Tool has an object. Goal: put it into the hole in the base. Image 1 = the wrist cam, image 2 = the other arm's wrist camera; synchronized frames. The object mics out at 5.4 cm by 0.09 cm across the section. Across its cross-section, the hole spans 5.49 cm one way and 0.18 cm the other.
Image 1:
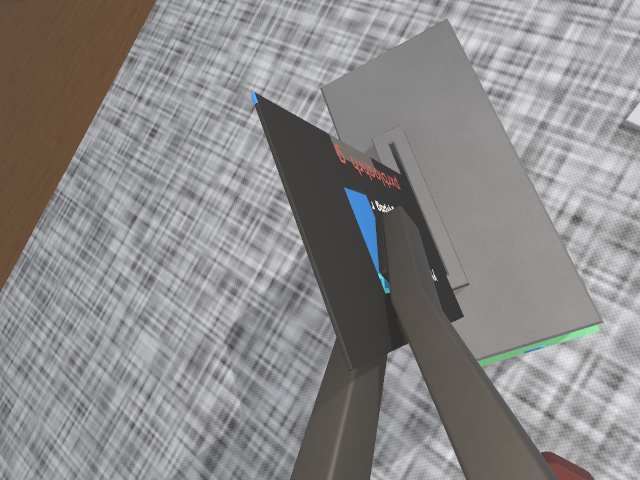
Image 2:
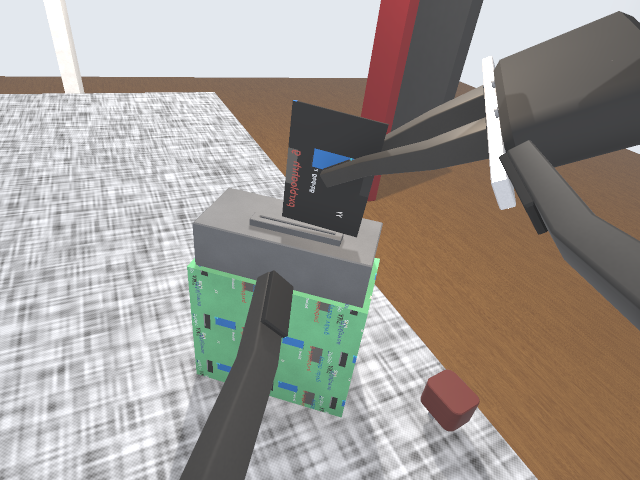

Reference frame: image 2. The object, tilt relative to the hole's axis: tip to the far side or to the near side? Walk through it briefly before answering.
If it were straight, the object would be seen about 57° from end-on
It's seen about 47° from end-on
Its back end leans 57 - 47 = 10° to the near side, so its tip points to the far side
=> far side
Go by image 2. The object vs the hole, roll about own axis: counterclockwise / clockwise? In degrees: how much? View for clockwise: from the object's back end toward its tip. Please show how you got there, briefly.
Across its tip, its midline runs from (284, 216) to (355, 236)
Matched to the hole, that would run from (284, 216) to (354, 237)
So it's rolled about 1° counterclockwise
=> counterclockwise, 1°
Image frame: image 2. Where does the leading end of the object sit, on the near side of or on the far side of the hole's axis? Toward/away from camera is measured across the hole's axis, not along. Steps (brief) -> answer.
Image 2: tip at (319, 226), hole at (296, 224)
Image 1: tip at (430, 243), hole at (416, 205)
Let g be the gap along the axis, d the offset away from image 2's camera, and s the offset to the right in image 2
s ≈ 15.5 mm
In image 2 it looks 0.3 mm out along the axis: 0.84 g + 0.54 d - 0.02 s = 0.3
In image 1 it looks -3.0 mm across the axis (right is positive): 1.0 d + 0.03 s = -3.0
Solving: g = 3.0 mm, d = -3.5 mm
=> near side
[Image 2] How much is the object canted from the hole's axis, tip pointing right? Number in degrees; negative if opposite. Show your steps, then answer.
Tip at (319, 226)
50 mm back along its center line: (330, 166)
If it were straight, that would be at (328, 159)
The difference has a component of 2.3 px right
At about 1.63 px/mm, that's 2.3 / 1.63 = 1.4 mm
Its back end leans asin(1.4 / 50) = 2° that way, so its tip points left
=> -2
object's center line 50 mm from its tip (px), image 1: (375, 233)
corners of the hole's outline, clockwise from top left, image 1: (388, 145), (393, 143), (446, 272), (441, 274)
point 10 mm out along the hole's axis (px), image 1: (411, 198)
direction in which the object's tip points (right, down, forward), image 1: [0.50, 0.06, 0.86]
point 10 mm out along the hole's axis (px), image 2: (298, 212)
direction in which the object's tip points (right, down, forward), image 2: [-0.13, 0.70, 0.70]
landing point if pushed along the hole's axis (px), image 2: (318, 230)
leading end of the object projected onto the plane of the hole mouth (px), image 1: (432, 244)
